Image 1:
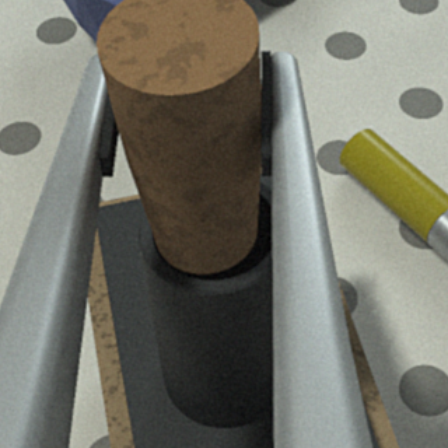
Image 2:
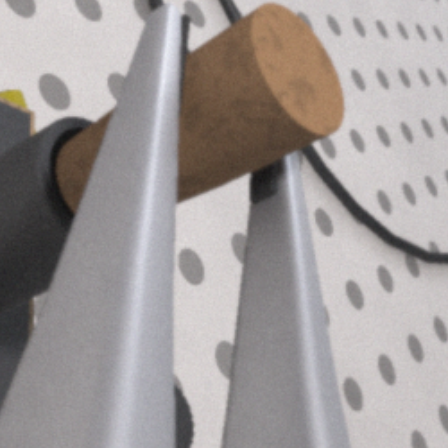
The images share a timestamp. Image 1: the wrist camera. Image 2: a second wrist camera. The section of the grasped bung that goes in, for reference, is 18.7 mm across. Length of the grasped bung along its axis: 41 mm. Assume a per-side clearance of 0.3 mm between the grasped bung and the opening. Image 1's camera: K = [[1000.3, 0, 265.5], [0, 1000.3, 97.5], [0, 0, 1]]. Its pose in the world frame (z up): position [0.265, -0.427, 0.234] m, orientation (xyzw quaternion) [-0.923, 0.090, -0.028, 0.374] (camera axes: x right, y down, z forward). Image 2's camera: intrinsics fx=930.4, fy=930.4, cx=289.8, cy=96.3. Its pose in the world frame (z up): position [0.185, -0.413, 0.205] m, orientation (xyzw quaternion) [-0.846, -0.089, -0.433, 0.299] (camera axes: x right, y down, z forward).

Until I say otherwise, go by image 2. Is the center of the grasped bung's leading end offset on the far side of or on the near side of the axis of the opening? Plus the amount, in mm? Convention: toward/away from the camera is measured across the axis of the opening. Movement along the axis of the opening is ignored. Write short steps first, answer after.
Image 2: tip at (96, 183), opening at (97, 182)
Image 1: tip at (206, 230), opening at (214, 227)
Let g be the gap along the axis, d the offset away from image 2's camera, and s the offset downward in image 2
s ≈ 0.0 mm
In image 2 it looks -0.1 mm out along the axis: 0.77 g + 0.63 d = -0.1
In image 1 it looks -1.4 mm across the axis (right is positive): 0.69 d + 0.73 s = -1.4
Solving: g = 1.5 mm, d = -2.0 mm
So: Near side, 2.0 mm
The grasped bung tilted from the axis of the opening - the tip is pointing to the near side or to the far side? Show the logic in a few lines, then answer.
Tip at (96, 183)
30 mm back along its center line: (239, 102)
If it were straight, that would be at (243, 101)
The difference has a component of 3.6 px to the near side
At about 3.48 px/mm, that's 3.6 / 3.48 = 1.0 mm
Its tail end leans asin(1.0 / 30) = 2° that way, so its tip points to the far side
So: Far side
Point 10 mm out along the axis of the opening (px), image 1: (211, 186)
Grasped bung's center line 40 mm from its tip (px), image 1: (179, 41)
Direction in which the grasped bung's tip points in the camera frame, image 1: [0.04, 0.68, 0.74]
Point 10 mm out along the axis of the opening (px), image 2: (142, 157)
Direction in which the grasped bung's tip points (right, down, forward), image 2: [-0.77, 0.42, 0.48]
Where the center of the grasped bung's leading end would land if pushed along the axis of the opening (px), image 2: (89, 186)
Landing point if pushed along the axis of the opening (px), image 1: (206, 236)
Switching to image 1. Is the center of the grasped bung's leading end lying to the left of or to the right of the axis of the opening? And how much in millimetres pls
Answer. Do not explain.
Left, 1.4 mm
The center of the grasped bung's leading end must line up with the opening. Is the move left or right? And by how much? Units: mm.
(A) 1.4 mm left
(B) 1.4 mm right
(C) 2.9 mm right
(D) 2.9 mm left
B
